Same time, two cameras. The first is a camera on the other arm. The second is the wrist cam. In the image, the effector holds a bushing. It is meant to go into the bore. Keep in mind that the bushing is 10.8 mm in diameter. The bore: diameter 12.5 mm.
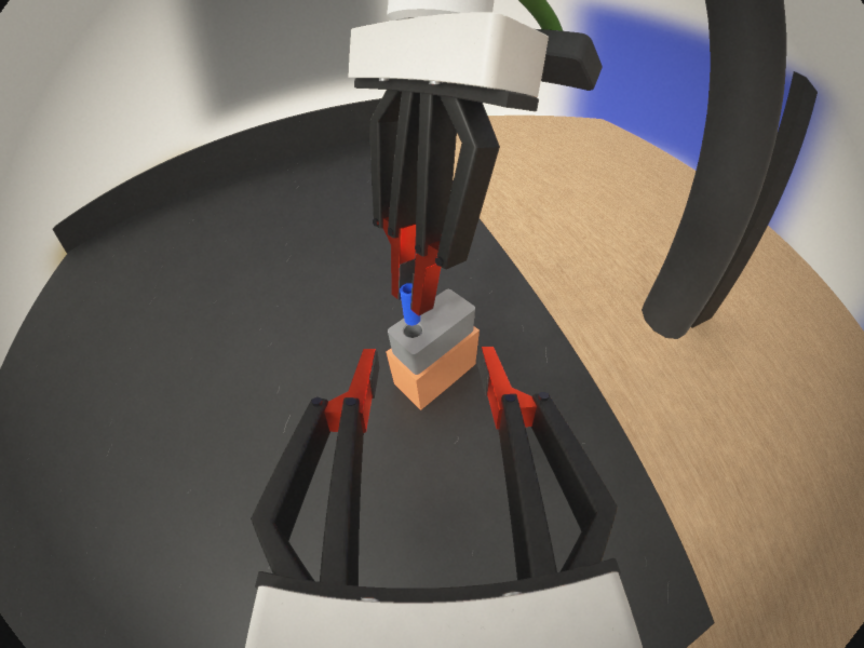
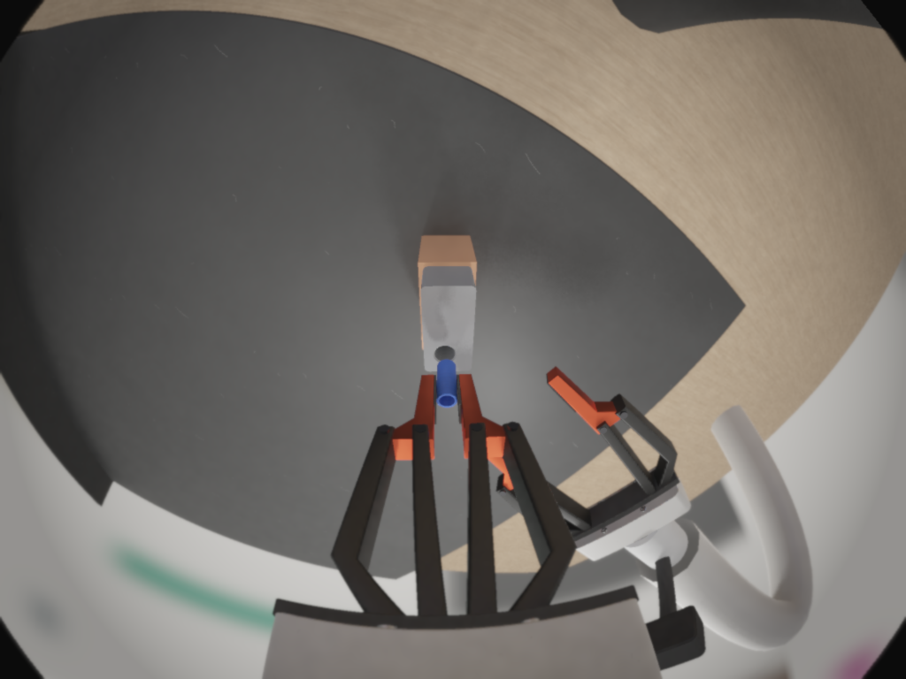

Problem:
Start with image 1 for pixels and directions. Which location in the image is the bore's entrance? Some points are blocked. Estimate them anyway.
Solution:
[412, 329]
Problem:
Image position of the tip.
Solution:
[412, 319]
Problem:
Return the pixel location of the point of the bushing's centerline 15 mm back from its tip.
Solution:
[410, 302]
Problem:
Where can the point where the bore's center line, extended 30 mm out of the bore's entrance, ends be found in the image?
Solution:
[408, 298]
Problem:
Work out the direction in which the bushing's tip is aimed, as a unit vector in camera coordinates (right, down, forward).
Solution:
[0.03, 0.69, 0.73]
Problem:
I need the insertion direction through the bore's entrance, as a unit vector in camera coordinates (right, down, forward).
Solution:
[0.03, 0.67, 0.74]
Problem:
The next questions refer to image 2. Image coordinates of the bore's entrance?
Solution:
[444, 354]
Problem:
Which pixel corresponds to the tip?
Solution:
[446, 366]
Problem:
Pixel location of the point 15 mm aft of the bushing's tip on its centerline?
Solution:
[446, 384]
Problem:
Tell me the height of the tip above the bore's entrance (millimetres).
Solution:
11.2 mm
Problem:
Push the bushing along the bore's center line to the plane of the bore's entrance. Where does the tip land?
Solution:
[446, 354]
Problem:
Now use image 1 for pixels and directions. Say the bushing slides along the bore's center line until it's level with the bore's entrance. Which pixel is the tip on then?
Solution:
[414, 330]
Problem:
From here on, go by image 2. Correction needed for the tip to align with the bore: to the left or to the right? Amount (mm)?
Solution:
left, 0.7 mm
